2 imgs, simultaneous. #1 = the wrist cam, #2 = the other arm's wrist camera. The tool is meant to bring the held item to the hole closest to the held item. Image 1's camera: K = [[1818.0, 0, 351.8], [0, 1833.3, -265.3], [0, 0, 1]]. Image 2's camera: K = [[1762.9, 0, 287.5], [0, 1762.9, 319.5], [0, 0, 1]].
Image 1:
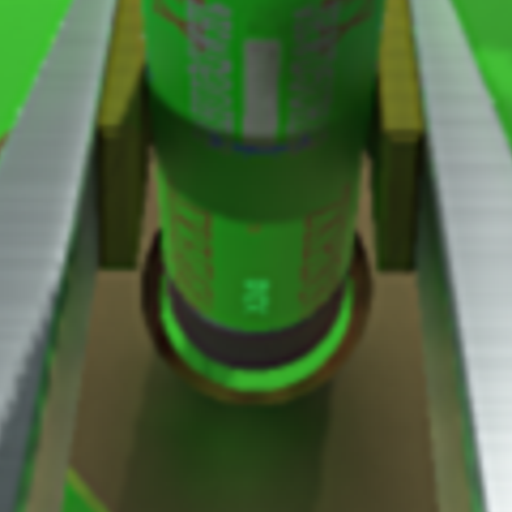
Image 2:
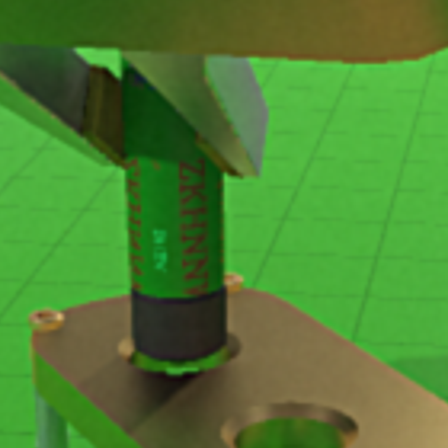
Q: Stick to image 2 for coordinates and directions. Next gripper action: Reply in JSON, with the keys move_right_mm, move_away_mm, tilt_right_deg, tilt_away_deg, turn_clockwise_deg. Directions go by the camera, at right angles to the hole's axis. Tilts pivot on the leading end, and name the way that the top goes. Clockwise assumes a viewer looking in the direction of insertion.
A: {"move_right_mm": 0.0, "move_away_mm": 0.0, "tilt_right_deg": 0, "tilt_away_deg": 0, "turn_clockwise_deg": 0}
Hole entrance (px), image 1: (256, 285)
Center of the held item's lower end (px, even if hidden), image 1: (256, 284)
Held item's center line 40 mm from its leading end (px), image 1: (262, 61)
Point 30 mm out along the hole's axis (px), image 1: (260, 129)
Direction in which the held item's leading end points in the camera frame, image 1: [-0.05, 0.59, 0.81]
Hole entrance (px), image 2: (180, 347)
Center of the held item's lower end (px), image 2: (180, 346)
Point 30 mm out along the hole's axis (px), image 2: (173, 156)
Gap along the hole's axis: 0.02 cm
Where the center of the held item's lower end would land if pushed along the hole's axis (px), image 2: (180, 347)
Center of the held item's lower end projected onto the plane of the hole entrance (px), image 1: (256, 285)
